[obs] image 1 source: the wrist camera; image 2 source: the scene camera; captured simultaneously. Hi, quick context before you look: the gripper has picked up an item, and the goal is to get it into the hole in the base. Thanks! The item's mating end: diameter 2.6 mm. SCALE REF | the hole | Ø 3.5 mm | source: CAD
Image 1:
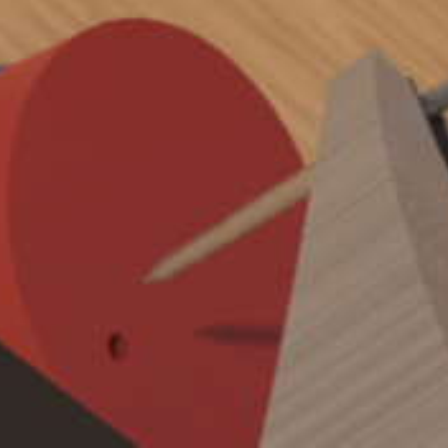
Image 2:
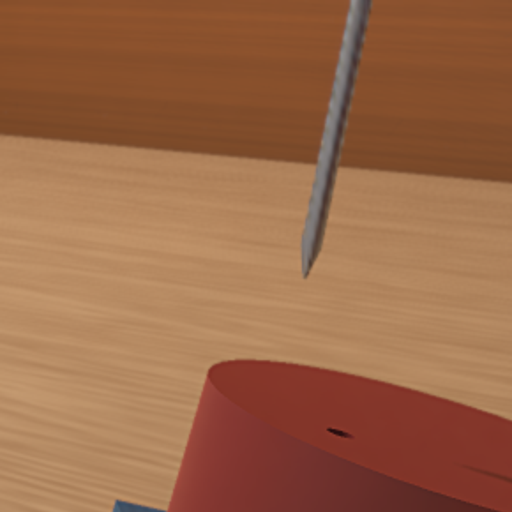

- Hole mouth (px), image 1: [117, 347]
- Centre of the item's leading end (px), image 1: [144, 281]
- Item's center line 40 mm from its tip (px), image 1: [372, 140]
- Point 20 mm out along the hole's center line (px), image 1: [227, 320]
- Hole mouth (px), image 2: [340, 433]
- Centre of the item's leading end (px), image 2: [304, 279]
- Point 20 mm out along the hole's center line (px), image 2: [390, 271]
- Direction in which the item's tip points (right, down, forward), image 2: [-0.20, 0.98, 0.03]
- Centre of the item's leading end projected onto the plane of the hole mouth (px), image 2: [267, 403]
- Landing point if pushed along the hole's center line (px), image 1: [61, 305]
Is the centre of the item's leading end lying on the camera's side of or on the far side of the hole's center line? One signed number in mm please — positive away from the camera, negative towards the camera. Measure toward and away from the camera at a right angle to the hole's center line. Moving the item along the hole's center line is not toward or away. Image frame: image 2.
5
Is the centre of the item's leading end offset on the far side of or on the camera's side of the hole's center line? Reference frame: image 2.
Far side
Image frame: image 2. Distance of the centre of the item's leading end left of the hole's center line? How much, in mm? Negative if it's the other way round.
9
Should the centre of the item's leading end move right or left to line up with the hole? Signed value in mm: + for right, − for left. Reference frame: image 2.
9
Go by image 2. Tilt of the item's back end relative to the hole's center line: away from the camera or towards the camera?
Away
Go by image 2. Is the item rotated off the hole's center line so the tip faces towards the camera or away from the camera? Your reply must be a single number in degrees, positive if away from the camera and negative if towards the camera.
-9
